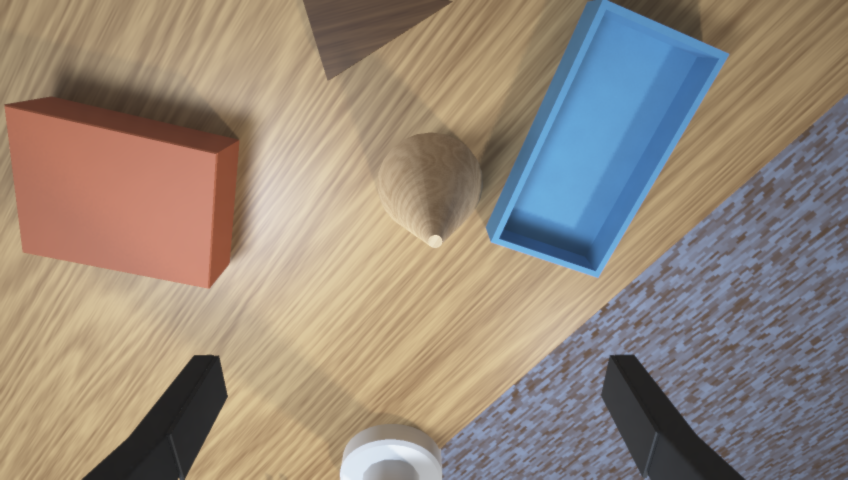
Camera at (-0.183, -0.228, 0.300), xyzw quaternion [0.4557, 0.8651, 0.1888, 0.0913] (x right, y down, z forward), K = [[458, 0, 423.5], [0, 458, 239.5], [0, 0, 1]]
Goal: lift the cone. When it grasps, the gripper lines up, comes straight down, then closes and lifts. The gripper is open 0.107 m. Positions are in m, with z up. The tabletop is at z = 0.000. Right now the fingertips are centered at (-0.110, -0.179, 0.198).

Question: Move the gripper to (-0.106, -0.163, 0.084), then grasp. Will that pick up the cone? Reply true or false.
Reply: true

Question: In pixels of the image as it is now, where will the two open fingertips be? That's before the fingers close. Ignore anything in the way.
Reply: (333, 245) and (539, 246)

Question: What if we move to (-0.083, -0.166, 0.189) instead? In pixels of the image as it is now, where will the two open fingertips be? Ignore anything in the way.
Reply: (236, 431) and (564, 429)

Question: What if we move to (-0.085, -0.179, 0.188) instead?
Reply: (202, 406) and (538, 405)

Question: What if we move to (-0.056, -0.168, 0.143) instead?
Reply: (243, 383) and (490, 383)

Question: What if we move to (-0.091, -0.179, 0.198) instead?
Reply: (196, 419) and (559, 417)

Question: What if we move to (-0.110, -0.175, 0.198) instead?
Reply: (236, 382) and (614, 381)

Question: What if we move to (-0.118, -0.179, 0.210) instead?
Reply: (218, 388) and (644, 387)
